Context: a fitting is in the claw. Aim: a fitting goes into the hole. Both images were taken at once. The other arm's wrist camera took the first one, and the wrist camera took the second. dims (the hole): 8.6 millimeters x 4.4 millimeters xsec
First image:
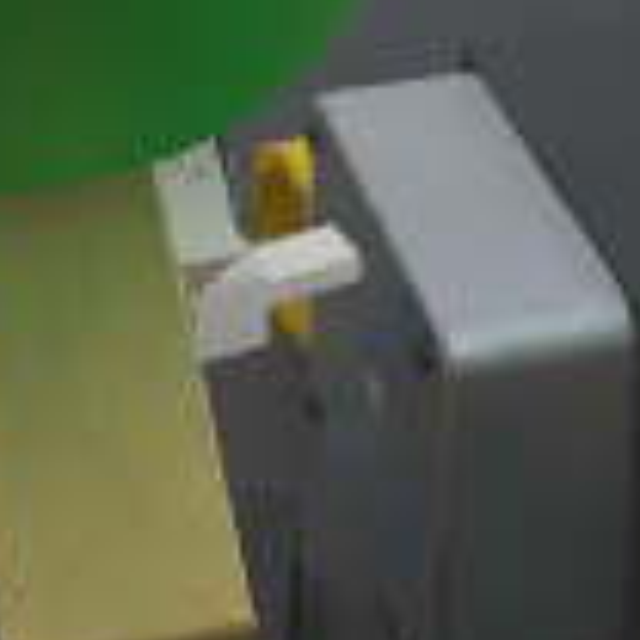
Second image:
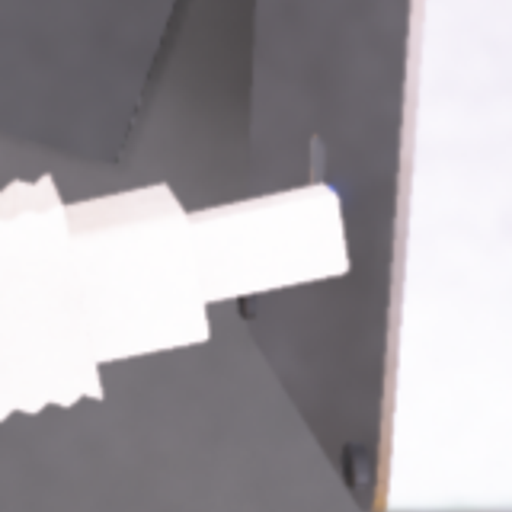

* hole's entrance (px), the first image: [371, 375]
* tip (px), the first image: [346, 251]
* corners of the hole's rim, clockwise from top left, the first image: [362, 340], [381, 382], [381, 411], [362, 368]
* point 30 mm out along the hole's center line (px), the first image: [139, 414]
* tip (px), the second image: [337, 227]
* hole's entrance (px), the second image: [317, 180]
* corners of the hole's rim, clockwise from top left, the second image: [313, 134], [325, 145], [320, 227], [309, 213]
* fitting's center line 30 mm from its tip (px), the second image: [14, 297]
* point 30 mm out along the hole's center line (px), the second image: [22, 190]
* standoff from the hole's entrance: 3.2 mm
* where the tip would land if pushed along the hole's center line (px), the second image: [372, 226]
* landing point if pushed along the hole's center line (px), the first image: [370, 247]
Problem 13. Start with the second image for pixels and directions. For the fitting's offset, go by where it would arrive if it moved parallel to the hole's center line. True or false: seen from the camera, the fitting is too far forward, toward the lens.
True
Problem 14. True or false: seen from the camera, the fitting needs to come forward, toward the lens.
False
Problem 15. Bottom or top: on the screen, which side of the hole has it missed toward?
bottom
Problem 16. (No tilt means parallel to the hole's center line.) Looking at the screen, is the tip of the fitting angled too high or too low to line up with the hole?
Too high
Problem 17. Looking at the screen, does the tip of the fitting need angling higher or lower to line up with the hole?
Lower
